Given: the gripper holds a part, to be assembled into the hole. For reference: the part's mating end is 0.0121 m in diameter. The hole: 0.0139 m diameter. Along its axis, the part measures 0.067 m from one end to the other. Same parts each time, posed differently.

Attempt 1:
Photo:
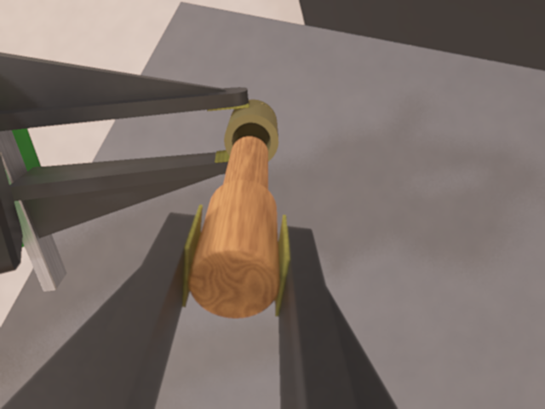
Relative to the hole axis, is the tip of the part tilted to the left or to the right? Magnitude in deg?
0°
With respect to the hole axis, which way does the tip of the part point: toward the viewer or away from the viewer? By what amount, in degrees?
0°
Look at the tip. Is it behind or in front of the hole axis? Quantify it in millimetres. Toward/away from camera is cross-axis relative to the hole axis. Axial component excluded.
0 mm
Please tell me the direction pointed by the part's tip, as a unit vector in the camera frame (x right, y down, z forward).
[-0.01, -0.46, 0.89]

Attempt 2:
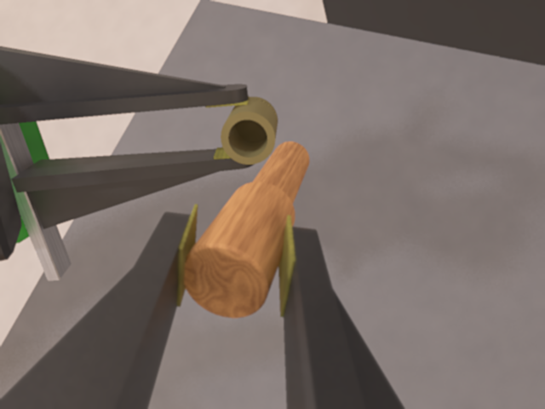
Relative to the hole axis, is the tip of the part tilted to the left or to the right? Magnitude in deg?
right, 10°
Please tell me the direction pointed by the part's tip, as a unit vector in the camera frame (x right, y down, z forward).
[0.22, -0.44, 0.87]

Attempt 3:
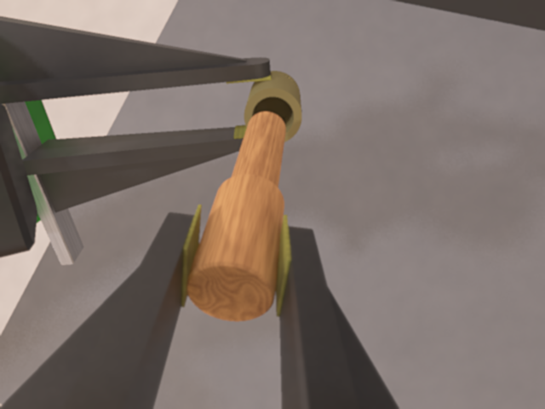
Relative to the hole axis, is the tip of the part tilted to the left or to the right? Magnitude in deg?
right, 2°
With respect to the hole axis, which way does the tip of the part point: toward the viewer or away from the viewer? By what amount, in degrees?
toward, 6°
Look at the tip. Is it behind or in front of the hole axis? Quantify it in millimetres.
behind, 1 mm
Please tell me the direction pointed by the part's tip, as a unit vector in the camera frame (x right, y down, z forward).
[0.09, -0.60, 0.79]
